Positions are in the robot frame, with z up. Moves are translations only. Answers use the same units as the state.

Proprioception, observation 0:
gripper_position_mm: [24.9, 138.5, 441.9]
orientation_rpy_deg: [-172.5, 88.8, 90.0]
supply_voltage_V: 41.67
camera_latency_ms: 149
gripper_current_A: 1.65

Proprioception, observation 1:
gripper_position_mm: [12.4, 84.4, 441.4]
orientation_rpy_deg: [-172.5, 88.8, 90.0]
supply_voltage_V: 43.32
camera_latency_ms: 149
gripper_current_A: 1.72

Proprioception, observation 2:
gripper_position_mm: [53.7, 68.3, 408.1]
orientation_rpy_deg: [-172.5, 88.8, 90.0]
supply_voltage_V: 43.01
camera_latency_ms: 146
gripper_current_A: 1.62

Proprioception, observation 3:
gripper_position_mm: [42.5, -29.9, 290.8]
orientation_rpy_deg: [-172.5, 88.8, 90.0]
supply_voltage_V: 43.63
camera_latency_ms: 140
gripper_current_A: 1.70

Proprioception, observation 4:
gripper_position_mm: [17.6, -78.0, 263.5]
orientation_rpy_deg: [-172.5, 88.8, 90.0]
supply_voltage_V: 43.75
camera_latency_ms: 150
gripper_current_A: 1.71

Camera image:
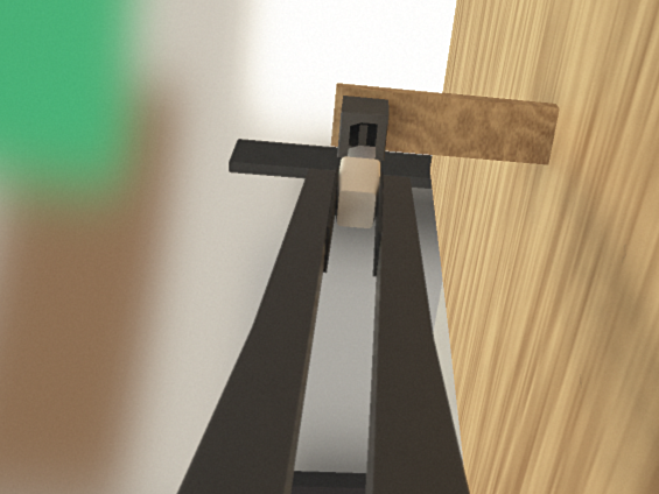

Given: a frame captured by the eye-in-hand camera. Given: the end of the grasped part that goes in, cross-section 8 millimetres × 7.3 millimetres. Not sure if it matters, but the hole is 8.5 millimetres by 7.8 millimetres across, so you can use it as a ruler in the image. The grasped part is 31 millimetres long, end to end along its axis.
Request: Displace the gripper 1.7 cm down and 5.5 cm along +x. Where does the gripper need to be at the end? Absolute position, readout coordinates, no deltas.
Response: [72.6, -78.0, 246.5]

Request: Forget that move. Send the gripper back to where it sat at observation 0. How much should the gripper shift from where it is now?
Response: [7.3, 216.5, 178.4]
